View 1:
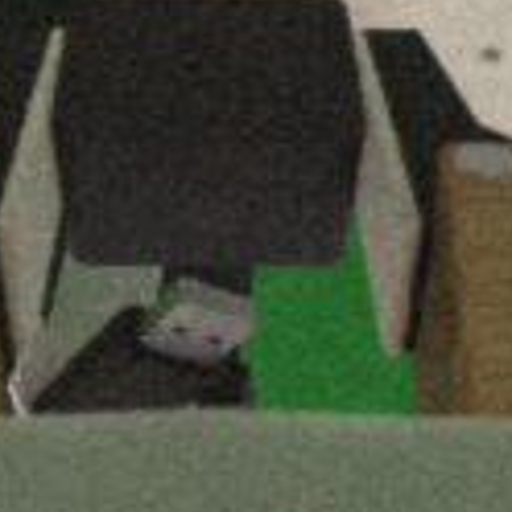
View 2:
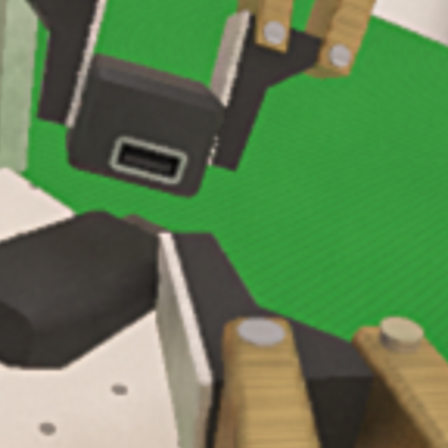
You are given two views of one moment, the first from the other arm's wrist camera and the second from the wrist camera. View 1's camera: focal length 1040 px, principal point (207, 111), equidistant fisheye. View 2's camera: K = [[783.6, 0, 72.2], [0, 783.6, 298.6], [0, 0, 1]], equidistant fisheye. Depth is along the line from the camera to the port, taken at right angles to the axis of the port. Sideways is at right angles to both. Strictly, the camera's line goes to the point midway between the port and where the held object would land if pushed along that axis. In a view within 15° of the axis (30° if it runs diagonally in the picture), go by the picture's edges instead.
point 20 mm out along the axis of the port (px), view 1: (221, 277)
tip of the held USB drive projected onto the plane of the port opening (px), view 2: (141, 181)
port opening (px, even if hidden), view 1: (223, 167)
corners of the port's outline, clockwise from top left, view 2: (121, 140), (182, 157), (174, 180), (114, 164)
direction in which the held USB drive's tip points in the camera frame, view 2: [0.50, -0.25, 0.83]

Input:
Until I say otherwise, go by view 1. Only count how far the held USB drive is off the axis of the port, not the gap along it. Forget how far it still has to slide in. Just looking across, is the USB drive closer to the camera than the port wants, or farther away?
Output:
farther away

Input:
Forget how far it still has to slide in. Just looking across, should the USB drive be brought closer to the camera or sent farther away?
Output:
closer
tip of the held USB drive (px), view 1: (220, 301)
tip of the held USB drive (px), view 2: (161, 240)
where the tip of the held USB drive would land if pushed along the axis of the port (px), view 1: (222, 139)

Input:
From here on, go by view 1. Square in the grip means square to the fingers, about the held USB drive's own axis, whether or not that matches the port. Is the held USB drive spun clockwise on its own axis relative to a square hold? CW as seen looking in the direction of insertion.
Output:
yes
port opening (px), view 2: (148, 160)

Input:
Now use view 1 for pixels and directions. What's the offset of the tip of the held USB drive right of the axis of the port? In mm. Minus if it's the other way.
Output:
-0.2
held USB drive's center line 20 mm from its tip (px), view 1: (146, 368)
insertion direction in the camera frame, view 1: [0.00, -0.72, -0.69]
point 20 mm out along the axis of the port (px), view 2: (161, 193)

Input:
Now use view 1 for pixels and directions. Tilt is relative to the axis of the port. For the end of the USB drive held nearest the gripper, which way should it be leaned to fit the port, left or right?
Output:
right

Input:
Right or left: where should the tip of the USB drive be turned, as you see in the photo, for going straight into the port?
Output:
left

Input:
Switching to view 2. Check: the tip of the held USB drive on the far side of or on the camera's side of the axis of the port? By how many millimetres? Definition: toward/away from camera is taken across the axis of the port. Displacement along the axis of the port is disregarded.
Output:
3.5 mm to the far side

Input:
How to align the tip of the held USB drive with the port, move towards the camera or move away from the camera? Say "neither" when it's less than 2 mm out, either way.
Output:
towards

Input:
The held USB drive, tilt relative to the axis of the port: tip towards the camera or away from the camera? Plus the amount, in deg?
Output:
20 degrees away

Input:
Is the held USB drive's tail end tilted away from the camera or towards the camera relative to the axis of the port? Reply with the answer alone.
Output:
towards
